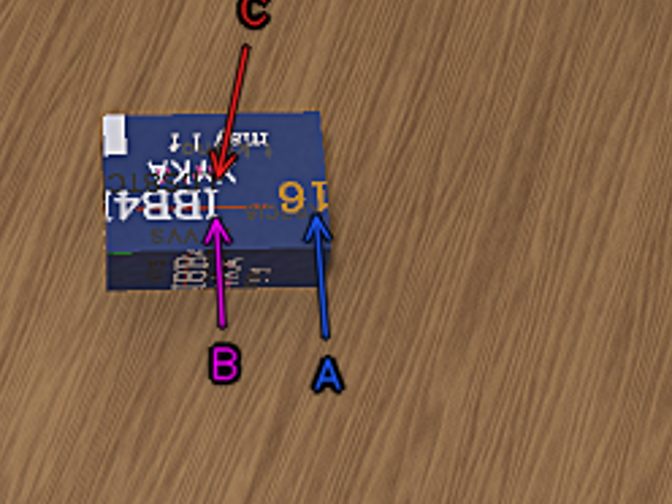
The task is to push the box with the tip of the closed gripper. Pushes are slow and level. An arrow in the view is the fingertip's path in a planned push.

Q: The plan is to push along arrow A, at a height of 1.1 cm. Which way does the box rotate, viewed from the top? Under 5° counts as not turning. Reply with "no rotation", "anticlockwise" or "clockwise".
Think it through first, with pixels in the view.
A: The push goes from [325, 336] to [316, 217].
In the view, it goes mostly up.
The center of mass is at [212, 201]. Projected to the push's height, it's at [212, 208].
The push's line passes right of the center of mass.
Pushing up, right of the center of mass, turns it counterclockwise.
Answer: anticlockwise
